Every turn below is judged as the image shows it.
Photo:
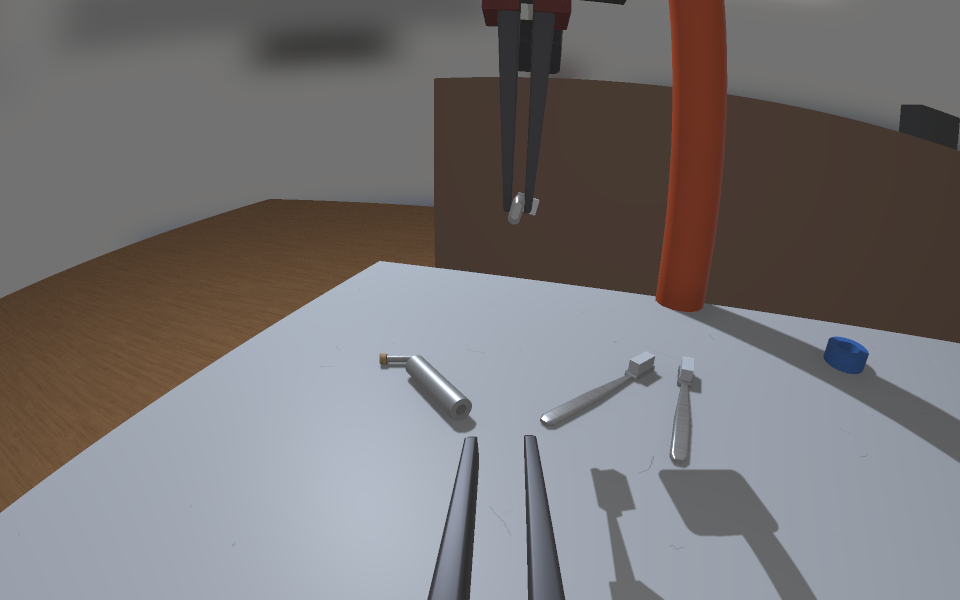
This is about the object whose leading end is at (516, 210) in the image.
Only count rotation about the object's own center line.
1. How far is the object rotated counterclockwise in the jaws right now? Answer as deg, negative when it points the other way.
-13
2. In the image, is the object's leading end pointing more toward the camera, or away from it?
toward
